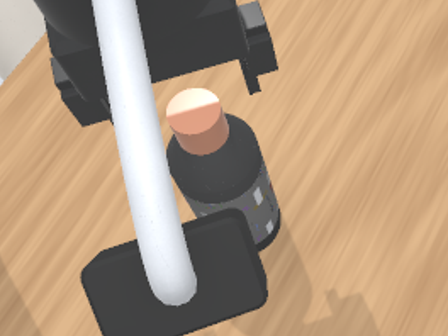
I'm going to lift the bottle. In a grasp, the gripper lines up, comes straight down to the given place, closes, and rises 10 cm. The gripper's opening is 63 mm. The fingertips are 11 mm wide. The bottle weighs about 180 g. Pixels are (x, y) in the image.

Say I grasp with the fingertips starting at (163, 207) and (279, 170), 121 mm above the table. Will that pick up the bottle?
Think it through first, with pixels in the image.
Way in: clear.
Between the pads: nothing. They close 15 mm to the side of it.
Answer: No.
